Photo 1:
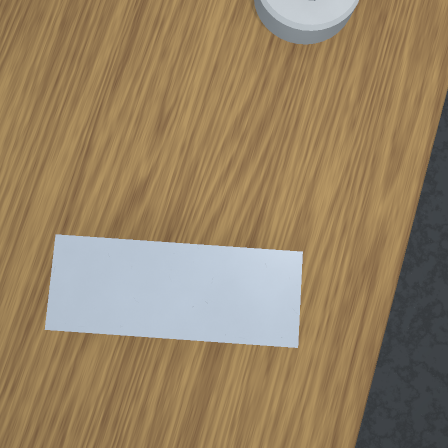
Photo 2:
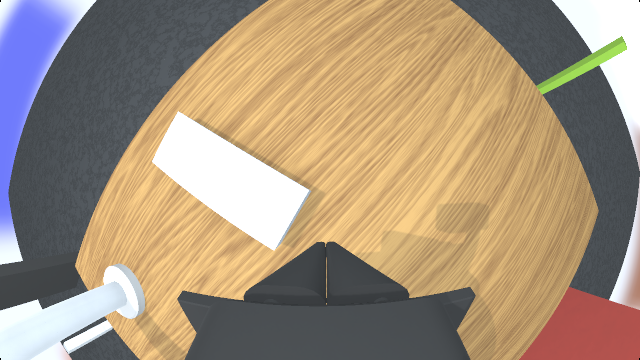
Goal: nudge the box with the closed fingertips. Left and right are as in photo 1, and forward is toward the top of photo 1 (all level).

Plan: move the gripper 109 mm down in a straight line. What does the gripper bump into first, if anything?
Nothing
